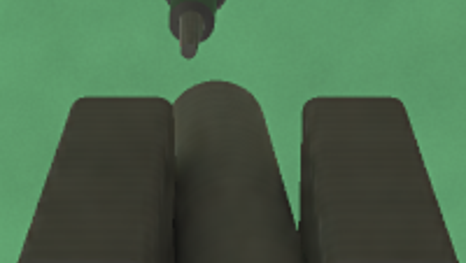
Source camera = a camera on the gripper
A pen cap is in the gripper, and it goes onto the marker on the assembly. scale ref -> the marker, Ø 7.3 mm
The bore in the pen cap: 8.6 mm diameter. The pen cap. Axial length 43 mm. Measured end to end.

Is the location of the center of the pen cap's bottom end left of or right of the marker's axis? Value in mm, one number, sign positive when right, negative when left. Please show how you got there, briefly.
Leading end at (215, 125), marker at (188, 51)
Gap along the axis ≈ 19.3 mm
Pushed straight on, it lands at (217, 64)
Its miss has a component of 30.2 px right
Scale that way ≈ 7.58 px/mm
Offset = 30.2 / 7.58 = 4.0 mm
=> +4.0
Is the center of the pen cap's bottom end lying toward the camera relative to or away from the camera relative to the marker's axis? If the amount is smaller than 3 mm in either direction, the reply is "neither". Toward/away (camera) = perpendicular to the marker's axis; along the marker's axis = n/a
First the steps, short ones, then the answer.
Leading end at (215, 125), marker at (188, 51)
Gap along the axis ≈ 19.3 mm
Pushed straight on, it lands at (217, 64)
Its miss has a component of 11.0 px away from the camera
Scale that way ≈ 7.07 px/mm
Offset = 11.0 / 7.07 = 1.6 mm
=> neither
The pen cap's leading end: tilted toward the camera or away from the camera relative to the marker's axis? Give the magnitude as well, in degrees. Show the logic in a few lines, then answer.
If it were straight, the pen cap would be seen about 25° from end-on
It's seen about 23° from end-on
Its back end leans 25 - 23 = 2° toward the camera, so its leading end points away from the camera
=> away, 2°
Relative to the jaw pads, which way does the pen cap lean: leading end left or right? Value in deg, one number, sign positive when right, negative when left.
-5
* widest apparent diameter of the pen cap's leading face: 99 px
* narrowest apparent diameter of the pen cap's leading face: 90 px
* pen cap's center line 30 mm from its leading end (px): (238, 254)
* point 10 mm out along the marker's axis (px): (185, 80)
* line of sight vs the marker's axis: 21°
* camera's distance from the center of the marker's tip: 14.0 cm
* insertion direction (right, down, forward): [0.00, -0.45, 0.89]
